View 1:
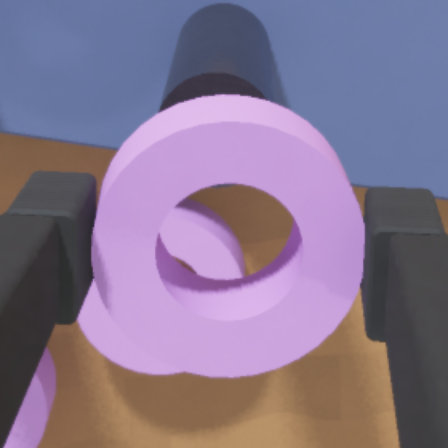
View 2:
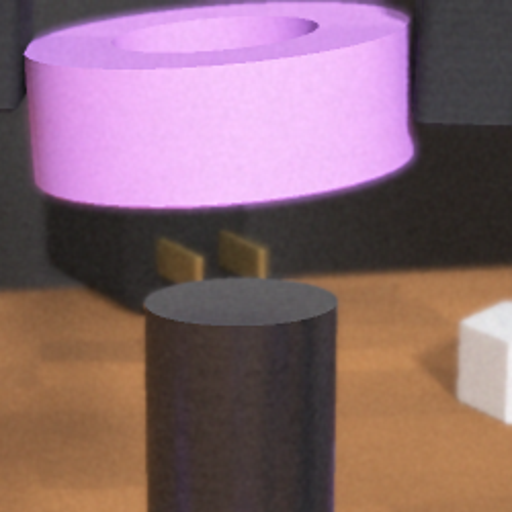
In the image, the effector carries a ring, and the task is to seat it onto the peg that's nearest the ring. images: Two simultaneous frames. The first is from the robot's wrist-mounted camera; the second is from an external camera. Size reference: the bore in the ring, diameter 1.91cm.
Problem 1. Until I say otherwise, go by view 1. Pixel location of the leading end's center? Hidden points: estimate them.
(225, 216)
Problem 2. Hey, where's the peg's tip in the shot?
(215, 130)
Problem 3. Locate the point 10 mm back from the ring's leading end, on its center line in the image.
(228, 245)
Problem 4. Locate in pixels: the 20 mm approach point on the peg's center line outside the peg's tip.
(211, 178)
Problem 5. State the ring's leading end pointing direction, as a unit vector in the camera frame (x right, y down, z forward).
[-0.04, -0.24, 0.97]
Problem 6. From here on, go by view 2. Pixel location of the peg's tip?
(240, 300)
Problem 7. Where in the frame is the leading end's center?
(222, 166)
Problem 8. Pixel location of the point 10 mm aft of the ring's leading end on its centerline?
(216, 58)
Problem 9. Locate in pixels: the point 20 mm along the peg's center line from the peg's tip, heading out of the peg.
(240, 81)
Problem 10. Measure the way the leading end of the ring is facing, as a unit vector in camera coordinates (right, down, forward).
[0.09, 0.93, 0.35]
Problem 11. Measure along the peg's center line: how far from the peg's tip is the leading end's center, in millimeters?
10.6 mm
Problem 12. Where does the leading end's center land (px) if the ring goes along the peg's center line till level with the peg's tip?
(223, 277)
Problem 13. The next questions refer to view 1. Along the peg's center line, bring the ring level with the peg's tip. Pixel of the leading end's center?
(227, 189)
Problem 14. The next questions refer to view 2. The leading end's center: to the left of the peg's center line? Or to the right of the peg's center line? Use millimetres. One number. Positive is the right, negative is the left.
-1.6
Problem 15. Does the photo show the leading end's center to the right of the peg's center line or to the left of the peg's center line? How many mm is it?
left, 1.6 mm
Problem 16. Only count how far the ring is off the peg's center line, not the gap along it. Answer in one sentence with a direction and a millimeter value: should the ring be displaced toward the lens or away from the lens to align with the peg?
It should be displaced 9.1 mm toward the lens.
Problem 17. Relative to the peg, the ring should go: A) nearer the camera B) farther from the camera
A
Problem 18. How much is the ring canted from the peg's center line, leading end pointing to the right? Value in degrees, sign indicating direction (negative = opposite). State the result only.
3
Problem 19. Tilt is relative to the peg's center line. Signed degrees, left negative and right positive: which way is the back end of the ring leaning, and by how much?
-3°
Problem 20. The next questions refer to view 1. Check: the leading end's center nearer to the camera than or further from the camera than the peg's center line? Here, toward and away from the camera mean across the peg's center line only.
further
